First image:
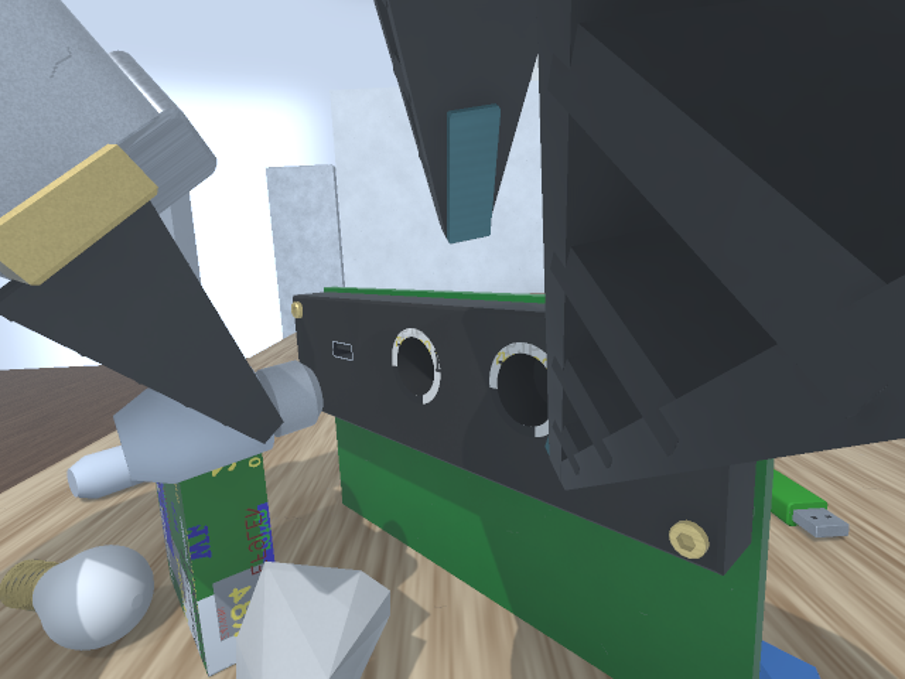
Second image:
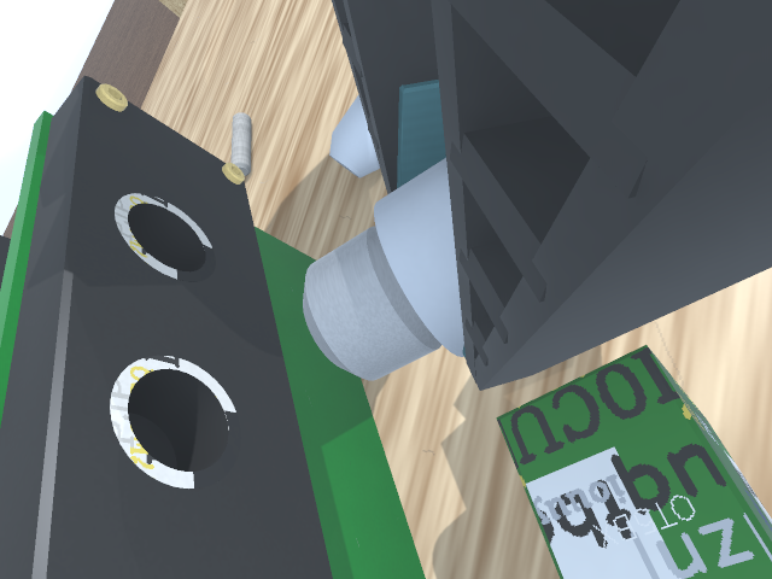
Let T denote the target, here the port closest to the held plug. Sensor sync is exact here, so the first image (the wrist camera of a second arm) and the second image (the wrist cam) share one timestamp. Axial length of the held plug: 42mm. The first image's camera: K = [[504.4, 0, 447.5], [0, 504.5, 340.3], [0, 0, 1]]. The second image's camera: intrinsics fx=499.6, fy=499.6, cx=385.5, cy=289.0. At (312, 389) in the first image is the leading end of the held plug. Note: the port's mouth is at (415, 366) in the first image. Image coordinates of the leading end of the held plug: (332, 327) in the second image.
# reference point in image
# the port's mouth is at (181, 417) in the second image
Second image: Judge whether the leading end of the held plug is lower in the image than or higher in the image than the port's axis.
Lower

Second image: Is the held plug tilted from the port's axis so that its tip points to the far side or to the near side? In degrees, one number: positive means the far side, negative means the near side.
-1

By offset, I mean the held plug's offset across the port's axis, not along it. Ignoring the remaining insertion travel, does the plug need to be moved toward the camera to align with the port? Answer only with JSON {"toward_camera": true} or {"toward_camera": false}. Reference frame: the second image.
{"toward_camera": false}

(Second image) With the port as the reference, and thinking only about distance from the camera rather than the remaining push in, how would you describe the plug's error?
Closer to the camera than the target
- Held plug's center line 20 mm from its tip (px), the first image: (231, 414)
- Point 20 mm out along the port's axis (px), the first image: (355, 380)
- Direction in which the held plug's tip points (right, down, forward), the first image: [0.79, -0.23, 0.57]
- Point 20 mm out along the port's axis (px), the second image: (269, 347)
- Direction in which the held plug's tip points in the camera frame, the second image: [-0.82, 0.47, 0.32]
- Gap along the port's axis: 30.5 mm
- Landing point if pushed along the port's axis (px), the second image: (188, 438)
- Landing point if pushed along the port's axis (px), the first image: (407, 367)

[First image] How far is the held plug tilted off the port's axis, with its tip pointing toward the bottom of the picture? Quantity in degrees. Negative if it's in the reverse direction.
-4

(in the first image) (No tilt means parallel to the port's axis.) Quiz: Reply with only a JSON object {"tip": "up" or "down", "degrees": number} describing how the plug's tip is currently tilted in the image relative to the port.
{"tip": "up", "degrees": 4}

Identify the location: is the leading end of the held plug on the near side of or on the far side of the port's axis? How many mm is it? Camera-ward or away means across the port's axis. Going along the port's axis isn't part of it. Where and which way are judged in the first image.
3.5 mm to the far side

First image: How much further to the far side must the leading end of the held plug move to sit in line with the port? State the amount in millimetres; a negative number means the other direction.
-3.5
